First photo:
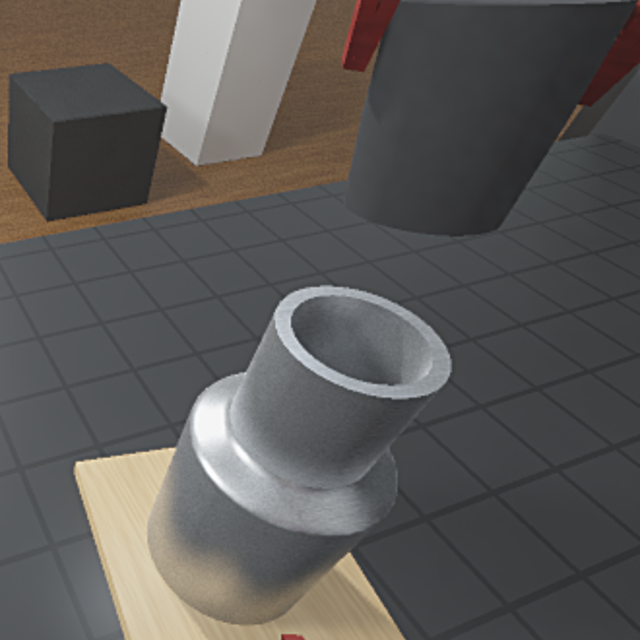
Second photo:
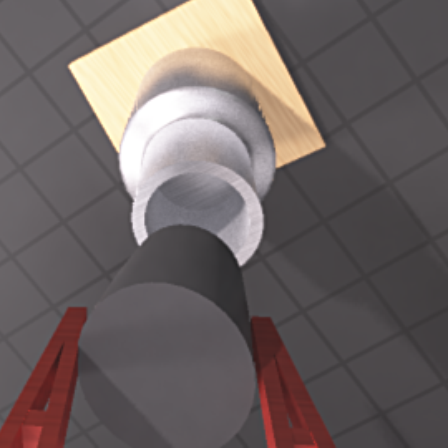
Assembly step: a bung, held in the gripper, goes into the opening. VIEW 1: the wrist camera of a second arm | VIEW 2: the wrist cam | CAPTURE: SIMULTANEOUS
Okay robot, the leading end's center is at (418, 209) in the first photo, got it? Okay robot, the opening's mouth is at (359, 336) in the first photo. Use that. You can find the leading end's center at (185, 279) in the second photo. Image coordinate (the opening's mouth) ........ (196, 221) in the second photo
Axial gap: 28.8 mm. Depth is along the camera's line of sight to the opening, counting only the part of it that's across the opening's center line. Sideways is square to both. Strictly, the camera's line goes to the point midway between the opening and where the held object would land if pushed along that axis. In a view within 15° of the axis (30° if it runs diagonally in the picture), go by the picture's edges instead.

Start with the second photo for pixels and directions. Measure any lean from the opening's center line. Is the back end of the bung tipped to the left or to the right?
left
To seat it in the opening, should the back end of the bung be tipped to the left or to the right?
right
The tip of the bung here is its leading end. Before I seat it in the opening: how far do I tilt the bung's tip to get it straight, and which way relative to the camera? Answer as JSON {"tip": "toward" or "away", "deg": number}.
{"tip": "toward", "deg": 9}
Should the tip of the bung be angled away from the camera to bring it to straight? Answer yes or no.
no
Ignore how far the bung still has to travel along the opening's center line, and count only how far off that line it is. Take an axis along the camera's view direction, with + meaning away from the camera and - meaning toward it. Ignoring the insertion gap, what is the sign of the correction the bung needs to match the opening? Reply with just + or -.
+
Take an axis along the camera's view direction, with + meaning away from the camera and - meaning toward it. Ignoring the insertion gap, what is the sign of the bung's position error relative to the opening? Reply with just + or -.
-
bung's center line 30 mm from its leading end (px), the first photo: (498, 14)
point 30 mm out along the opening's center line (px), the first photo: (439, 212)
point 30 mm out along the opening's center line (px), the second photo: (197, 293)
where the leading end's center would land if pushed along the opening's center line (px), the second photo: (187, 213)
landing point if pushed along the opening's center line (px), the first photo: (346, 327)
